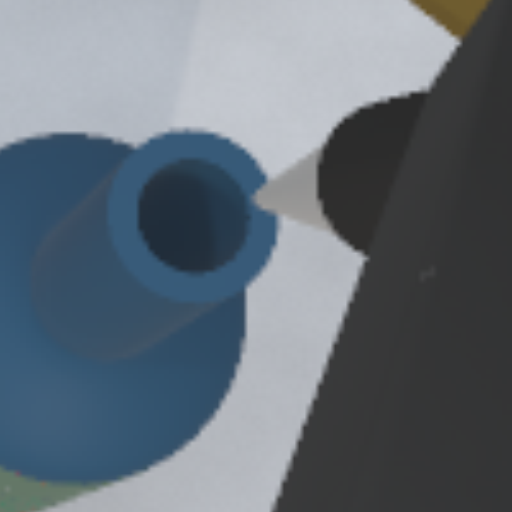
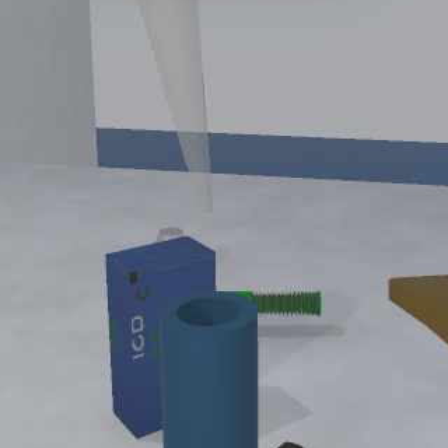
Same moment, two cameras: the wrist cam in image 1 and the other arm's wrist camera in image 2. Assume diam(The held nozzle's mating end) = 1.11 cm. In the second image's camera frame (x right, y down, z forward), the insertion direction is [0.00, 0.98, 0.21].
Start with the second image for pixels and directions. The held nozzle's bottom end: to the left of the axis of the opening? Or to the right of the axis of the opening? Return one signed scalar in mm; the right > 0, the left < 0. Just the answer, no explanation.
0.0
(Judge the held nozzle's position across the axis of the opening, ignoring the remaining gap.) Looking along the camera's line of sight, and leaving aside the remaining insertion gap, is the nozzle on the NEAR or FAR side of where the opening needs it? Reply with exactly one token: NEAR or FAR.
NEAR
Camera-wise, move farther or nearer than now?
Farther
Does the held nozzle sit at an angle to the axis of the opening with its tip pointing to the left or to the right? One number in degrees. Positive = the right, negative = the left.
9
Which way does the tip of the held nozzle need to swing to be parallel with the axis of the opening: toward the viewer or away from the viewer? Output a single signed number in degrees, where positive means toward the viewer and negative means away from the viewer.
5
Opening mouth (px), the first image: (193, 215)
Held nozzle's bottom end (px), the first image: (265, 198)
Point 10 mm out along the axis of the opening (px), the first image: (217, 197)
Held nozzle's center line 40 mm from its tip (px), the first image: (372, 183)
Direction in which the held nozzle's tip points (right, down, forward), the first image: [-0.37, 0.05, 0.93]
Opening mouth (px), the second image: (208, 311)
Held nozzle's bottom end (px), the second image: (206, 211)
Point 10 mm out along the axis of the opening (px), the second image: (207, 262)
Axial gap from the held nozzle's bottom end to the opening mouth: 20.9 mm
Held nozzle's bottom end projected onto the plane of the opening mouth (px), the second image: (208, 318)
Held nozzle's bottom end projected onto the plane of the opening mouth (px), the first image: (212, 236)
